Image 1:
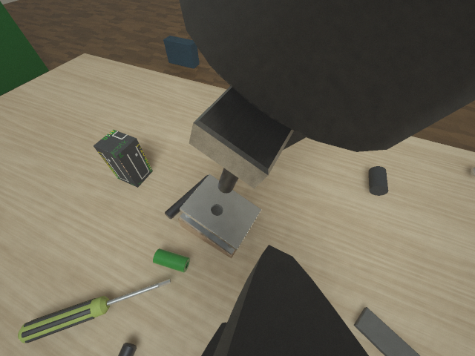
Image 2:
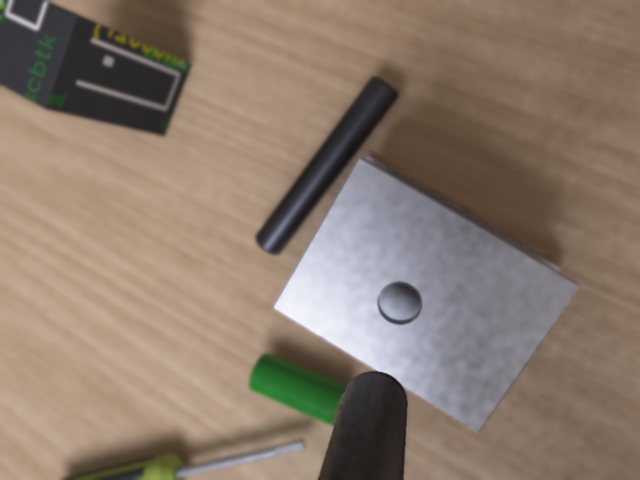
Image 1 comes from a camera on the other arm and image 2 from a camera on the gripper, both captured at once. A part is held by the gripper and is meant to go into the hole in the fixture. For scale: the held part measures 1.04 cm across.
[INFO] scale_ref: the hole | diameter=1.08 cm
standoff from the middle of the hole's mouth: 0.0521 m
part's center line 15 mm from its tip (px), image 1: (229, 176)
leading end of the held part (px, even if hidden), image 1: (225, 186)
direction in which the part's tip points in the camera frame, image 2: [0.16, -0.16, 0.97]
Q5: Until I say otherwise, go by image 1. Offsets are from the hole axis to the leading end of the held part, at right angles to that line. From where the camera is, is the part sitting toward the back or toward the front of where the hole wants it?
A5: front
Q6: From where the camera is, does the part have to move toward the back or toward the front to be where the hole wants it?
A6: back
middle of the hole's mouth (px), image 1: (217, 209)
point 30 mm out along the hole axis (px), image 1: (222, 196)
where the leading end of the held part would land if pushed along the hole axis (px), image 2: (392, 314)
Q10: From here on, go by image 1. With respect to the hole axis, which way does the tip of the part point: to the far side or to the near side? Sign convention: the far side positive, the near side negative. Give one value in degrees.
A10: 0.2
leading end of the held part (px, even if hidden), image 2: (375, 399)
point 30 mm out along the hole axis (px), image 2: (393, 341)
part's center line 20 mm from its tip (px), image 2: (364, 460)
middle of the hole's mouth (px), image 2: (399, 303)
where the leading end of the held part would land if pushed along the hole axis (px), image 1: (214, 212)
